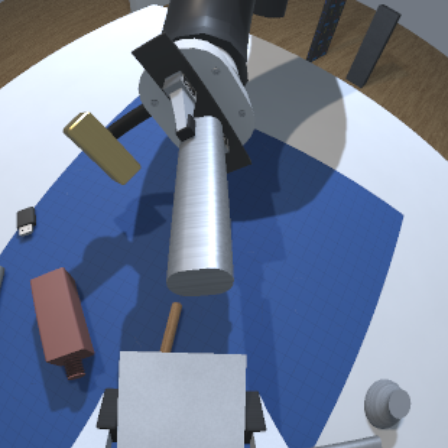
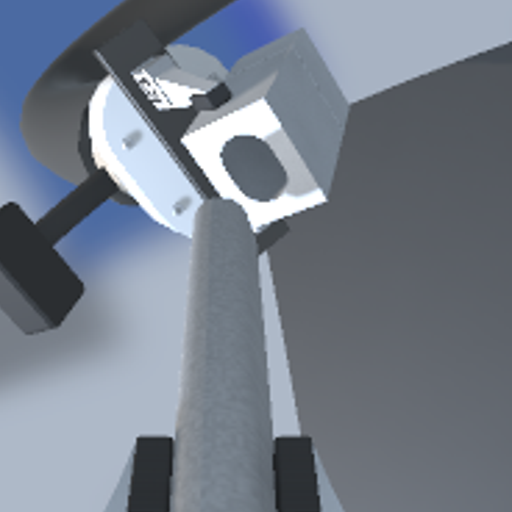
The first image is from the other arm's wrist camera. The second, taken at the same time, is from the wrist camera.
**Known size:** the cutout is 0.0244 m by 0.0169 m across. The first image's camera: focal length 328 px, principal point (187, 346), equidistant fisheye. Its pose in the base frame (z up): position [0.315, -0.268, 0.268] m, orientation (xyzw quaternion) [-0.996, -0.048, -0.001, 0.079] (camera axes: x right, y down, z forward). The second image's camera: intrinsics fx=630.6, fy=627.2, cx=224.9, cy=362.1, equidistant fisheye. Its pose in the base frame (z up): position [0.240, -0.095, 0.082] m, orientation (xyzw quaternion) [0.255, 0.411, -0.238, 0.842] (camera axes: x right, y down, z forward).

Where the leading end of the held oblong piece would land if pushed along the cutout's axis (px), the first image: (198, 356)
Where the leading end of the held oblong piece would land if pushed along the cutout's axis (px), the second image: (245, 188)
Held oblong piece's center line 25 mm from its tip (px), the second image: (225, 279)
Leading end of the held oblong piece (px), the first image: (199, 283)
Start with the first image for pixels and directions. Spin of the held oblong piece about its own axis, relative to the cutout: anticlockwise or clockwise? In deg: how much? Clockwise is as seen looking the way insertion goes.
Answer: 13° clockwise
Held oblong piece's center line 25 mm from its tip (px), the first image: (200, 229)
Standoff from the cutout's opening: 24 mm
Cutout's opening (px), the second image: (254, 169)
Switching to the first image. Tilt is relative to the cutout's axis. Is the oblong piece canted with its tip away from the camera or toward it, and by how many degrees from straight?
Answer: Tip toward the camera, 17°
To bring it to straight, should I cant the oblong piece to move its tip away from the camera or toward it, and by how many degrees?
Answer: Tip away from the camera, 17°
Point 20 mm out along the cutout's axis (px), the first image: (185, 300)
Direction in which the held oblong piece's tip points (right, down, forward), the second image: [0.00, -0.63, 0.77]
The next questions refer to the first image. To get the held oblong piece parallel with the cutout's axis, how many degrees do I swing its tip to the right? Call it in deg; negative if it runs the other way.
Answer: 0
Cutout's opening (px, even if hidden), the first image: (183, 357)
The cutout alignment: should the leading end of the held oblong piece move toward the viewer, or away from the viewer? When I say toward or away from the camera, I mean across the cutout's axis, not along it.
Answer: Away
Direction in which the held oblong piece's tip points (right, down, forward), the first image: [-0.03, 0.91, -0.41]
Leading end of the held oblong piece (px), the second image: (225, 233)
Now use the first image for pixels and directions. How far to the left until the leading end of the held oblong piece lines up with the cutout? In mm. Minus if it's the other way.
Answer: +5
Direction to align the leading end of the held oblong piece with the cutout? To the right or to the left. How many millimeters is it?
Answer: 5 mm left
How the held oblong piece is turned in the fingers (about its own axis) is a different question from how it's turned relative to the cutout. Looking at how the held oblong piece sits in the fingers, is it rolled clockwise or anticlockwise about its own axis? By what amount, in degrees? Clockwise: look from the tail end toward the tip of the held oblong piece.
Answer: 19° anticlockwise
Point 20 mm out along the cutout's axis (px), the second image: (238, 204)
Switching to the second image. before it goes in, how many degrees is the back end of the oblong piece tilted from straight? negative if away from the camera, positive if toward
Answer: +13°
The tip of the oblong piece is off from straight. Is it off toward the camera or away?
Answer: away
